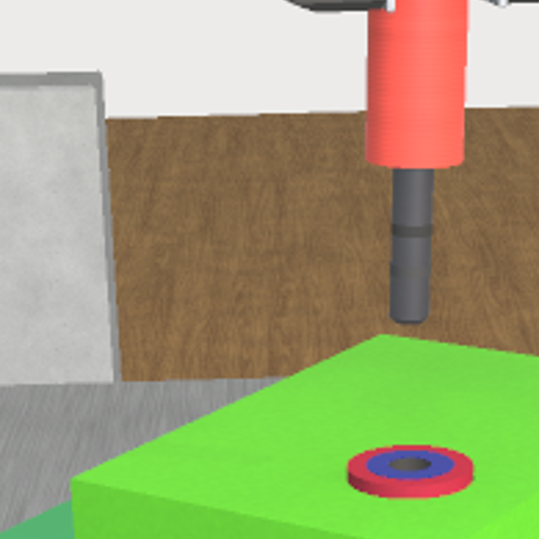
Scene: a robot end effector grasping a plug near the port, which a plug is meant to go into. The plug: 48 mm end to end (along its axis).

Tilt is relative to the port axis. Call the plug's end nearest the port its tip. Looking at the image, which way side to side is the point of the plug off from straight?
Left
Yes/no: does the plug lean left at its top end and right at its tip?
no
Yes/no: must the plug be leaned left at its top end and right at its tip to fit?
yes
